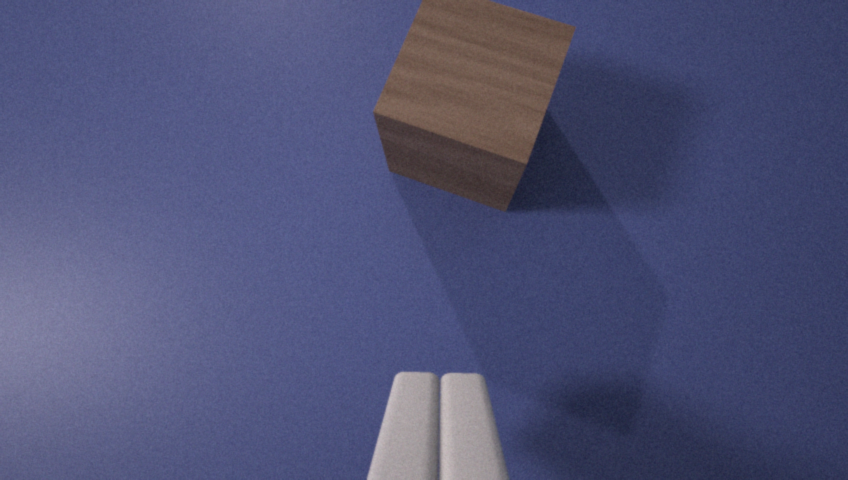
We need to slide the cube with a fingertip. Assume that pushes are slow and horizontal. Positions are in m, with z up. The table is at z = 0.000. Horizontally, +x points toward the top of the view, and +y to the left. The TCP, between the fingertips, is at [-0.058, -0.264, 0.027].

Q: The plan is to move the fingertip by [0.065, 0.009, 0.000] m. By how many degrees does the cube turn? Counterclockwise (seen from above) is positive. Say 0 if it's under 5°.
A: -30

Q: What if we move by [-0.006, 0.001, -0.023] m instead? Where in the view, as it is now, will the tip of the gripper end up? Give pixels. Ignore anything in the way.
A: [437, 431]

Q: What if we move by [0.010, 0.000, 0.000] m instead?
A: [439, 364]
